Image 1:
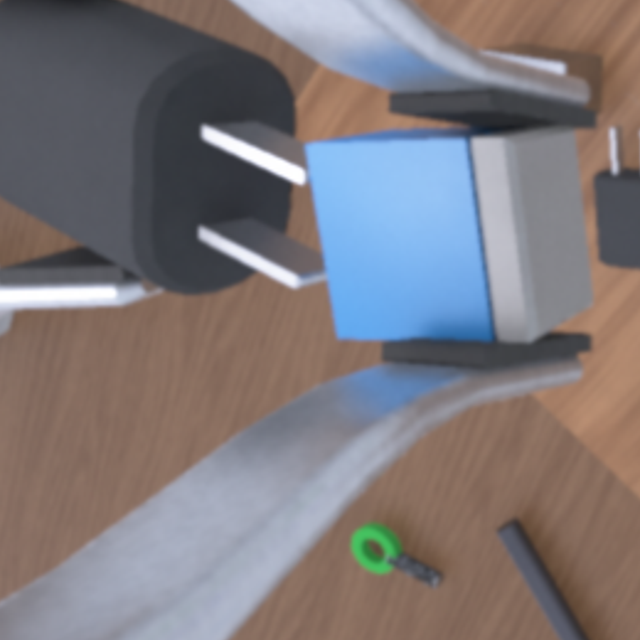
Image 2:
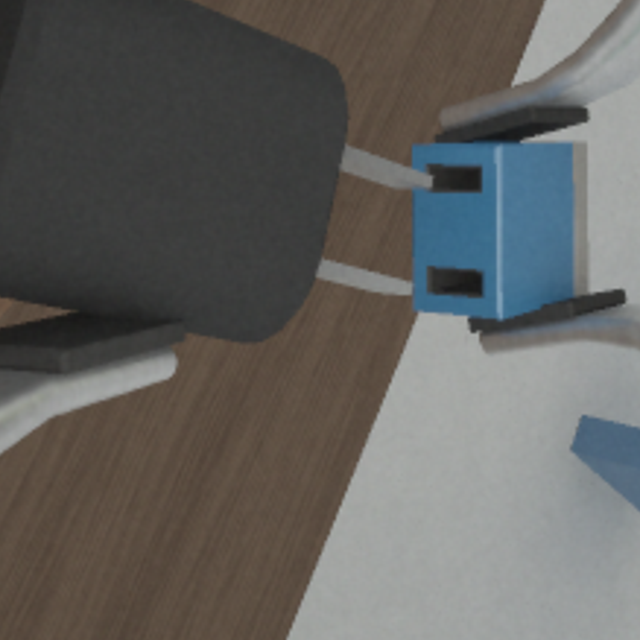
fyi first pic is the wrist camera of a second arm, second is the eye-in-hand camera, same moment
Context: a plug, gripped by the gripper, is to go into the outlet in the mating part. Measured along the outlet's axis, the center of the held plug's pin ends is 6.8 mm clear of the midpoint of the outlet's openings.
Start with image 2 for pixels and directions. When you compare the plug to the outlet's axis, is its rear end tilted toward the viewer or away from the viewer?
Away
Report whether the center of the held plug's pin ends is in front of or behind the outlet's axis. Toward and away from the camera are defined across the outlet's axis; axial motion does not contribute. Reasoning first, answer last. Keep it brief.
Image 2: tip at (406, 235), outlet at (454, 230)
Image 1: tip at (327, 226), outlet at (363, 229)
Let g be the gap along the axis, d the offset away from image 2's camera, and s the offset downward in image 2
s ≈ -0.3 mm
In image 2 it looks 5.7 mm out along the axis: 0.56 g + 0.83 d = 5.7
In image 1 it looks 3.7 mm out along the axis: 0.76 g - 0.65 d - 0.03 s = 3.7
Solving: g = 6.8 mm, d = 2.3 mm
Answer: Behind
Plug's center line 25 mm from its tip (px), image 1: (190, 161)
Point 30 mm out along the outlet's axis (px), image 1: (146, 231)
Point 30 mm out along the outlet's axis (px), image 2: (288, 256)
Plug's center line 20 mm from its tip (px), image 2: (271, 194)
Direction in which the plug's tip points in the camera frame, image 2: [0.68, 0.28, 0.68]
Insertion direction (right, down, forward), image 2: [0.53, -0.02, 0.85]
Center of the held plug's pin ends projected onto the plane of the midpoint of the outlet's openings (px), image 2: (438, 230)
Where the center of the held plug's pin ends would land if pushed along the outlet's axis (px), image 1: (377, 226)
